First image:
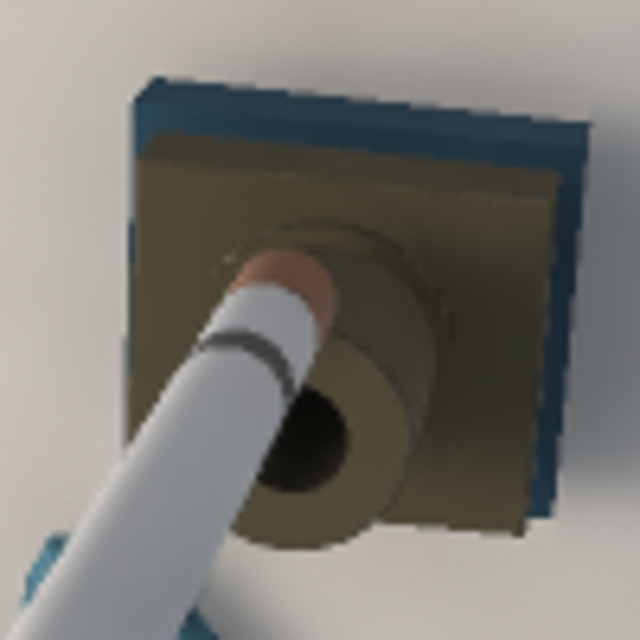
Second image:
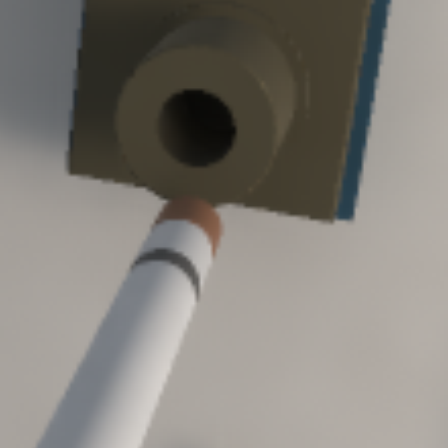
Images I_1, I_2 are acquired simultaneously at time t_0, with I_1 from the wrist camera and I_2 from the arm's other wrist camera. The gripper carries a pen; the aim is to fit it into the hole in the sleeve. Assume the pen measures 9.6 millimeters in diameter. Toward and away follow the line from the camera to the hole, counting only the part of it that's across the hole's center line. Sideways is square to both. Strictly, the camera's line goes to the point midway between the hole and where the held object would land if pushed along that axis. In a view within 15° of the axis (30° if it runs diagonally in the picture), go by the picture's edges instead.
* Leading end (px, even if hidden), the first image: (287, 295)
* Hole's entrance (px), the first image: (290, 438)
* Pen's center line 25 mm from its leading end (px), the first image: (244, 371)
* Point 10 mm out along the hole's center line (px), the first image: (277, 473)
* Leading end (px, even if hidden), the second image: (190, 226)
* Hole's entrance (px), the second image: (196, 128)
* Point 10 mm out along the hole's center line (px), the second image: (186, 143)
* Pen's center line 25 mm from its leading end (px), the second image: (167, 276)
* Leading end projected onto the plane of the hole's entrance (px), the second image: (190, 225)
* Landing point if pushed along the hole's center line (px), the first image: (287, 294)
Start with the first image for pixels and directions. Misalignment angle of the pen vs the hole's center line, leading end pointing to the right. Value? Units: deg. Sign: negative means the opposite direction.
1
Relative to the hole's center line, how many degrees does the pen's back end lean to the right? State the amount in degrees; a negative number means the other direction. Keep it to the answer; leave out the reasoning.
-1
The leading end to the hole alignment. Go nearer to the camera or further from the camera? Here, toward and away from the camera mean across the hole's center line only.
Further
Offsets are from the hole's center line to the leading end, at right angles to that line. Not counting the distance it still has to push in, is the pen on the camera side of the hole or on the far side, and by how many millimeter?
On the camera side, 13 mm.
